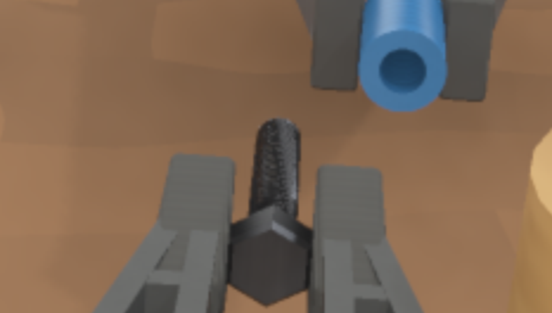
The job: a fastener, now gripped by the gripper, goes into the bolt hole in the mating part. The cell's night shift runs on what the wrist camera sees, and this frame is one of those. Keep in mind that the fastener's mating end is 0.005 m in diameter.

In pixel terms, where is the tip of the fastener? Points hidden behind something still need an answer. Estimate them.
x=278, y=137
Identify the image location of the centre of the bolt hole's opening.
x=402, y=71
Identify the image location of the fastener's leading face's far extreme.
x=276, y=157
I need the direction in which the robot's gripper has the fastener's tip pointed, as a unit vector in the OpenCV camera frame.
[-0.01, -0.37, 0.93]
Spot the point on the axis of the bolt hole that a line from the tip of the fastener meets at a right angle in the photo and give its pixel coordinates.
x=402, y=135
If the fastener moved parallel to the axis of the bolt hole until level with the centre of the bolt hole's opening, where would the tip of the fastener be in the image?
x=291, y=73
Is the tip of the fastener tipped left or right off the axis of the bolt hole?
left
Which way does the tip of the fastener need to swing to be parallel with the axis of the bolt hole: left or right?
right
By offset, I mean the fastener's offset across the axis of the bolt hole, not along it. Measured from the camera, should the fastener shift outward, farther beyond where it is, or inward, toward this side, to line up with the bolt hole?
Inward
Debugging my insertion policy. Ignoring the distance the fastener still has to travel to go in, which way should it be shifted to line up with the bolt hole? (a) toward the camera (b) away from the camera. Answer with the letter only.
a
